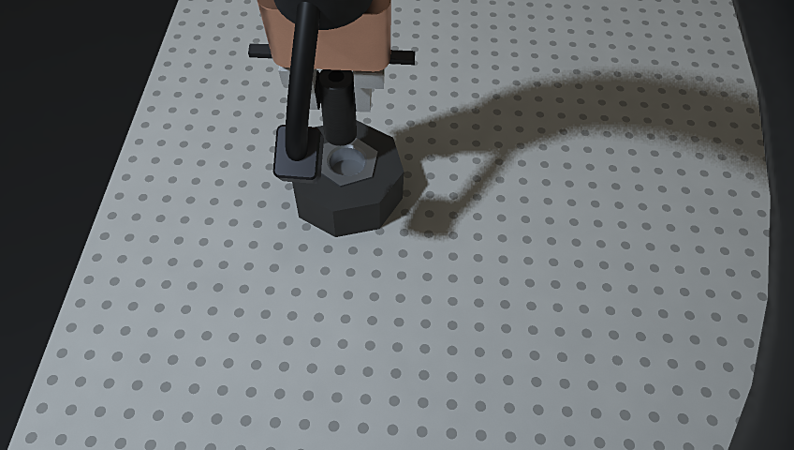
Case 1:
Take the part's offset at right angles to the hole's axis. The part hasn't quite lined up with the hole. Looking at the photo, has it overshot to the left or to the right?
It has overshot to the left.
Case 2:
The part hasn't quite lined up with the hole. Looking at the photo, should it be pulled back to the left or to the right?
It should be pulled back to the right.
